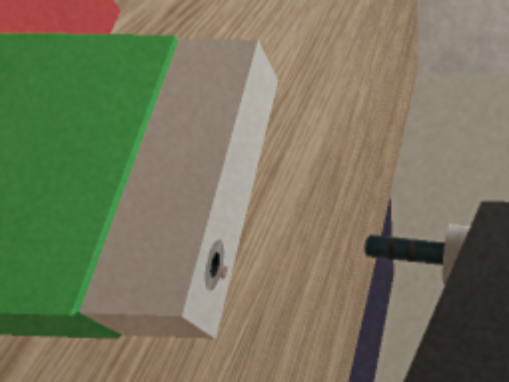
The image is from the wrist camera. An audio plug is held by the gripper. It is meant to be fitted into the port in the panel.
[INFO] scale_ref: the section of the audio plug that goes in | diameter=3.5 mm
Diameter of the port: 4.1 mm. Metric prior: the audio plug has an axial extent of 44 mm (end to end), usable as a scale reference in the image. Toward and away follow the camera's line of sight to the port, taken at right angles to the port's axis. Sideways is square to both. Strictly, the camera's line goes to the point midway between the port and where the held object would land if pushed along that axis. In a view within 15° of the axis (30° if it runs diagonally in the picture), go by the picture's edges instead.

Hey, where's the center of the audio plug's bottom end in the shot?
[366, 245]
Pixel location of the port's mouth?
[214, 264]
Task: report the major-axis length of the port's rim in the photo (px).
27 px
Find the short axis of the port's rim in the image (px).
8 px
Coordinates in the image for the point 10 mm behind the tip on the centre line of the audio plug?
[423, 251]
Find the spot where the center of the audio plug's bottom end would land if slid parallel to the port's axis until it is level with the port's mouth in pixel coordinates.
[208, 240]
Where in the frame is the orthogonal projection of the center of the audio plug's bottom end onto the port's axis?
[368, 269]
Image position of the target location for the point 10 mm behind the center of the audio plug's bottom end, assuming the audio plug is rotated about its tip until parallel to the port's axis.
[424, 246]
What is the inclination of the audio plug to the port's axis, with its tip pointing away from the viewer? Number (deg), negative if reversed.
3
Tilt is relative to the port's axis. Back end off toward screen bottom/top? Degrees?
Toward screen bottom, 4°
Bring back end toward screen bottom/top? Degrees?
Toward screen top, 4°
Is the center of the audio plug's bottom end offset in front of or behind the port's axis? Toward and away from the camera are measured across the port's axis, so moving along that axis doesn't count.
in front
